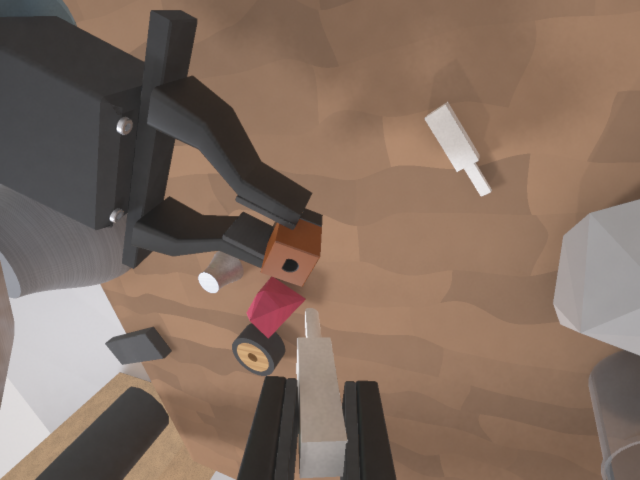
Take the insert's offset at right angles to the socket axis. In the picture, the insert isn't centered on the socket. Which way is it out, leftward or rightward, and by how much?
Rightward, 7.6 mm
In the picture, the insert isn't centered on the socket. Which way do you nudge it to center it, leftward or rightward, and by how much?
Leftward, 7.6 mm
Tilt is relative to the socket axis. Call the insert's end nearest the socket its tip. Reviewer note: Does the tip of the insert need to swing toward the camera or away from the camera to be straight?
The tip needs to swing 15° toward the camera.
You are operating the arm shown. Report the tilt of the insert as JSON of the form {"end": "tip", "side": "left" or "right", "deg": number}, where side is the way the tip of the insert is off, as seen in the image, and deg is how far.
{"end": "tip", "side": "left", "deg": 5}
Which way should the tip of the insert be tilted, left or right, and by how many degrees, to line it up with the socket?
Right, 5 degrees
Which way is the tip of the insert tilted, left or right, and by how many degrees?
Left, 5 degrees
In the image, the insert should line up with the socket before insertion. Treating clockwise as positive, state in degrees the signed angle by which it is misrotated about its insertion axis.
-20°
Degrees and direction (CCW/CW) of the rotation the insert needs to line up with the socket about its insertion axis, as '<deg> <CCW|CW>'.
20 CW
